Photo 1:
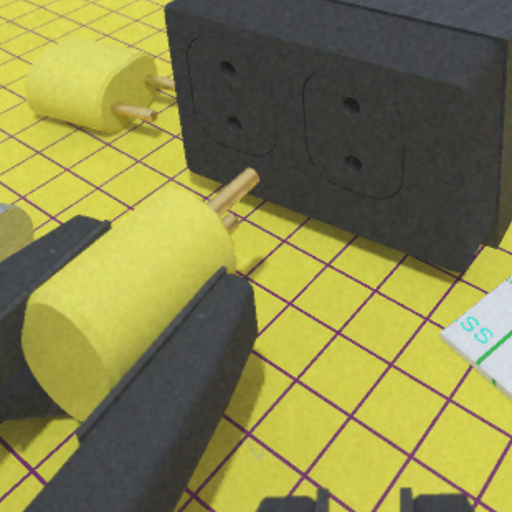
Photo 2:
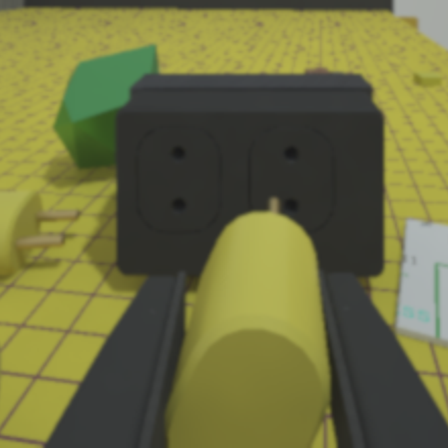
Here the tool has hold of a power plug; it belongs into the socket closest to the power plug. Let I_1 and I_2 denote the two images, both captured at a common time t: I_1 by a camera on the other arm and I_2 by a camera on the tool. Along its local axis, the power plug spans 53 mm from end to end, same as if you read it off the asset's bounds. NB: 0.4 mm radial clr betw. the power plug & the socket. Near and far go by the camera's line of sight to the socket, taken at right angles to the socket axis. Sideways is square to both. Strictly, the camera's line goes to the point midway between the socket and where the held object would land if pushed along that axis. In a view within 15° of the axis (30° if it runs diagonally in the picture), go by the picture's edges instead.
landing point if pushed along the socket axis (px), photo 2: (261, 179)

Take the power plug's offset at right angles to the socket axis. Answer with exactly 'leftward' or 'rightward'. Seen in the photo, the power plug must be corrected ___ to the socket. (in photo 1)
rightward

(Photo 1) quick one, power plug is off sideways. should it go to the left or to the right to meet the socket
to the right
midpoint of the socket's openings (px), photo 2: (291, 180)
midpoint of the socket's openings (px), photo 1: (352, 136)

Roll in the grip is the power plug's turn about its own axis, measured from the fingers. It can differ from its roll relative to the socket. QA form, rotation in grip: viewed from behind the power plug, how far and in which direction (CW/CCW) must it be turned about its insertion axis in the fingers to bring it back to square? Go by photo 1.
24.8° CCW

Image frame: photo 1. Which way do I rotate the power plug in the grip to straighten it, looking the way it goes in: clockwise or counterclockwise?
counterclockwise
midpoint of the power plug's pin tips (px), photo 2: (260, 234)
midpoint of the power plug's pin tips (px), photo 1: (243, 197)

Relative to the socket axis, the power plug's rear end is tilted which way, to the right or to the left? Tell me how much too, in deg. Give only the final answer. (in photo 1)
left, 1.9 degrees

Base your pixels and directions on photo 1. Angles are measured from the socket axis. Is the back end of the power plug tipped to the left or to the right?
left

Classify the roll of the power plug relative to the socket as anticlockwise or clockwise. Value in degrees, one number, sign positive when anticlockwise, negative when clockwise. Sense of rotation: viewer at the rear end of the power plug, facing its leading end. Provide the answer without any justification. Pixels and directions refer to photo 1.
-24.8

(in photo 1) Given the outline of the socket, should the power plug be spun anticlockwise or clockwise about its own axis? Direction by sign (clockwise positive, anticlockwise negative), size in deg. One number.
-24.8
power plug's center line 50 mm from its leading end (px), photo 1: (78, 351)
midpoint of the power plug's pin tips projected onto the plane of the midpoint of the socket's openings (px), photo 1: (317, 123)
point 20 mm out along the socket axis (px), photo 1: (312, 179)
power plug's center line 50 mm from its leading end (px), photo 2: (246, 400)
